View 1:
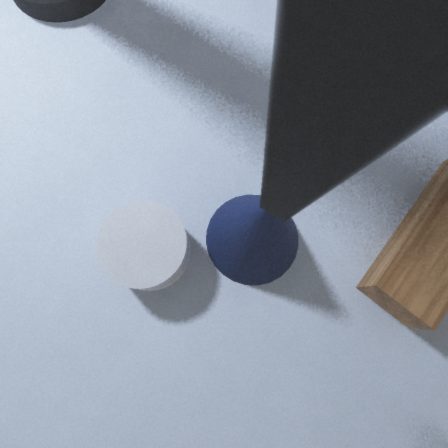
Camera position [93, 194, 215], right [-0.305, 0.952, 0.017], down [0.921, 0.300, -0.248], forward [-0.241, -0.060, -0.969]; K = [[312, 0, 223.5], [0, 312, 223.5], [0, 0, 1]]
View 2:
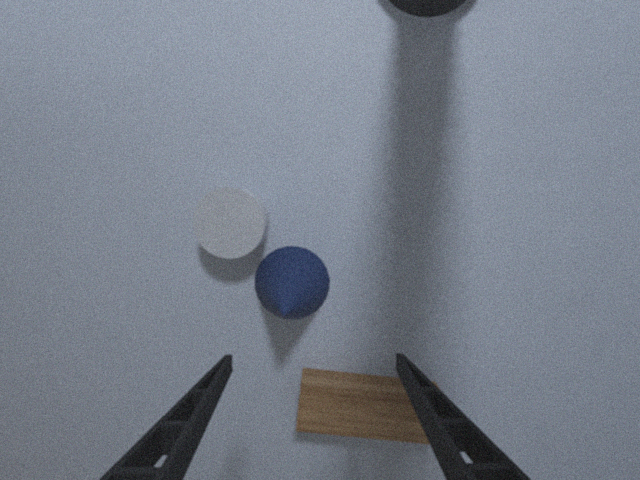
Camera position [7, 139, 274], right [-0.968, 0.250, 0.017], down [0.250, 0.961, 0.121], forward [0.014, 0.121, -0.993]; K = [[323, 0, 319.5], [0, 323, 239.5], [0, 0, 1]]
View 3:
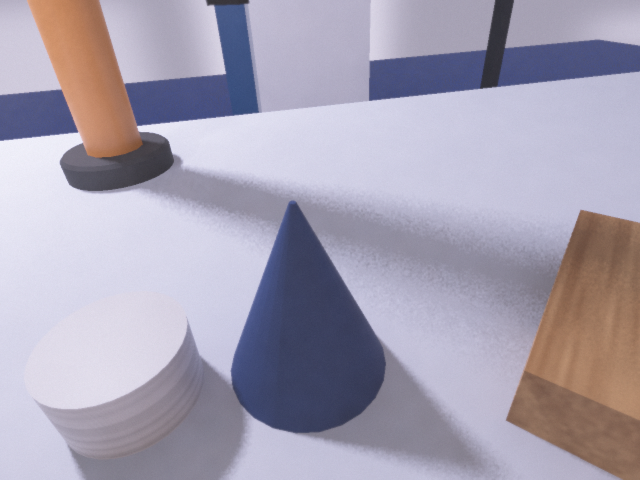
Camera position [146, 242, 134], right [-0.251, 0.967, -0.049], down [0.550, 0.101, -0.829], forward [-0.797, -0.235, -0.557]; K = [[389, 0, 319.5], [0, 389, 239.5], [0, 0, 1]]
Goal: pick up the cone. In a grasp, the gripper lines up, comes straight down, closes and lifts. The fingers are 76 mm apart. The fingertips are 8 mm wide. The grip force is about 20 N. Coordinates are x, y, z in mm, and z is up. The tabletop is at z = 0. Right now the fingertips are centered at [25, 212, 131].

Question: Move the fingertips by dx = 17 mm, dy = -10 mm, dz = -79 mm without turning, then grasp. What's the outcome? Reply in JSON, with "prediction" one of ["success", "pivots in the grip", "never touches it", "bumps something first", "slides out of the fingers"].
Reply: {"prediction": "success"}
